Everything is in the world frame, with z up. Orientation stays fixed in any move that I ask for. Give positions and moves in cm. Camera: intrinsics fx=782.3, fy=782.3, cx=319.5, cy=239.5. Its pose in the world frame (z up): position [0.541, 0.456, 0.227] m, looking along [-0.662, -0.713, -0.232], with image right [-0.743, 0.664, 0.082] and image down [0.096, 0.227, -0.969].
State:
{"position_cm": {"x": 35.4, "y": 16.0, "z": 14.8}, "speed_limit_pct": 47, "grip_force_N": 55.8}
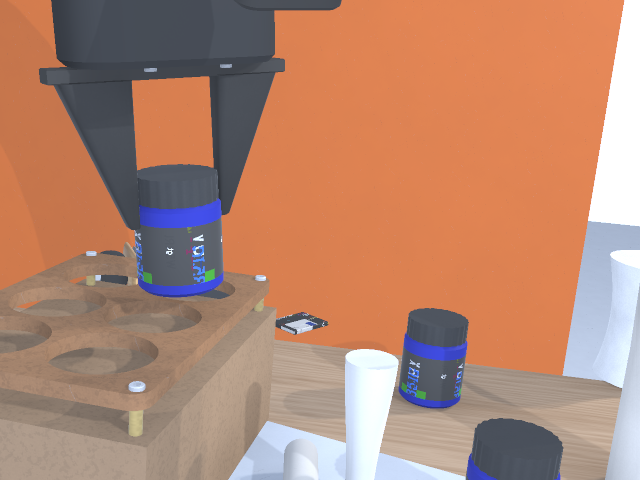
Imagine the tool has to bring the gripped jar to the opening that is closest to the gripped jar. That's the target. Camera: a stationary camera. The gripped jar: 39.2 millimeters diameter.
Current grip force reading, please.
55.8 N
